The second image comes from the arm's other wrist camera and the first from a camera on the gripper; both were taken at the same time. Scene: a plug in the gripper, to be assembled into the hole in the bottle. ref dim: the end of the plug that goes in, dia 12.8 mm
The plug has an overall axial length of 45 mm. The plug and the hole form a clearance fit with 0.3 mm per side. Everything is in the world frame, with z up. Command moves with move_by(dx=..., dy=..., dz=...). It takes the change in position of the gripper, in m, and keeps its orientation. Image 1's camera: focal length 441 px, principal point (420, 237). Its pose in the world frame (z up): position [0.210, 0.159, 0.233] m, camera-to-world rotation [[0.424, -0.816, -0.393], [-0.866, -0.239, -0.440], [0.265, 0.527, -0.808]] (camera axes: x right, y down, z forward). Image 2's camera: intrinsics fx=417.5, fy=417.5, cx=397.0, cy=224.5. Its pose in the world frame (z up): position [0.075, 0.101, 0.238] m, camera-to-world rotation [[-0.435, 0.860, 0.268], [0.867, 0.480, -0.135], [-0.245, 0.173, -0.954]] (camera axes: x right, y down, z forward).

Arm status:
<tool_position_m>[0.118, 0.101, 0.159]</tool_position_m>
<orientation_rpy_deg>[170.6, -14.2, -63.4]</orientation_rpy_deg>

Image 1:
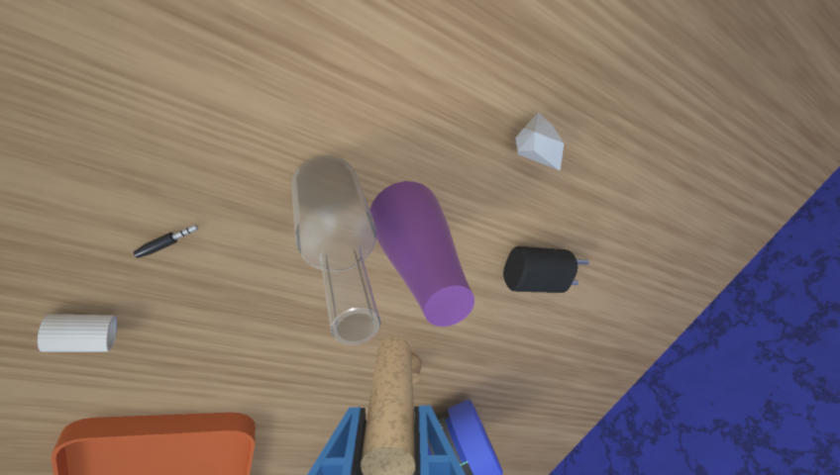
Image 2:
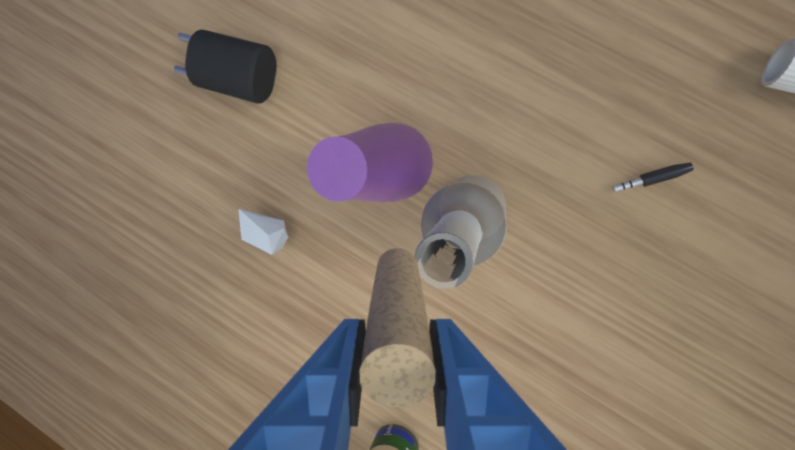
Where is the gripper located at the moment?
[0.118, 0.101, 0.159]
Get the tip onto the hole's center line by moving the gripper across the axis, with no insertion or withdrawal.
move_by(dx=-0.004, dy=0.010, dz=0.000)
